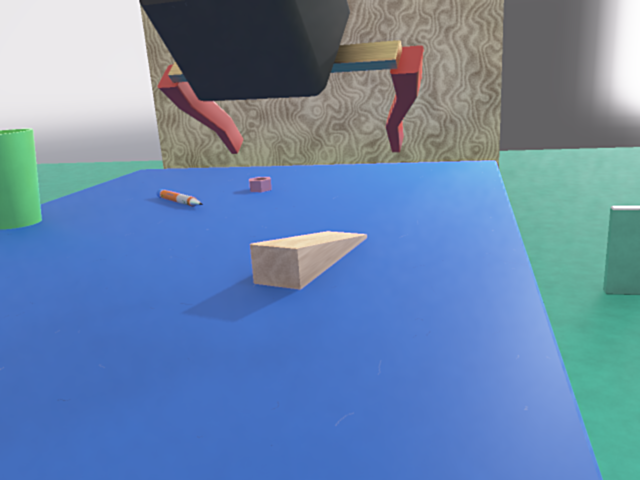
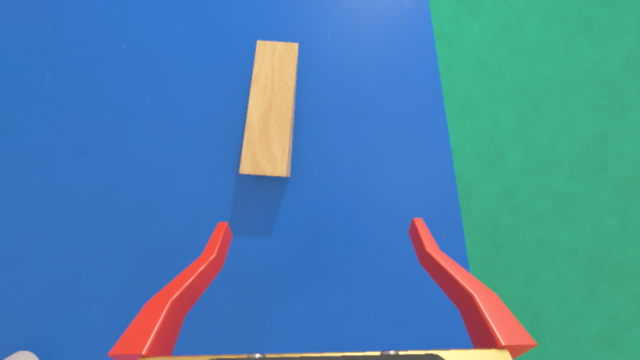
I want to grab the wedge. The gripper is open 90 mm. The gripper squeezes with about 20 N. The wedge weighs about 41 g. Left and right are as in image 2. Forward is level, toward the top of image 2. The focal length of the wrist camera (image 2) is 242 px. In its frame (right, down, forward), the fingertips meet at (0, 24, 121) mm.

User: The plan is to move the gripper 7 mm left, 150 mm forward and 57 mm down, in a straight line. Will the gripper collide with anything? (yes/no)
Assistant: no
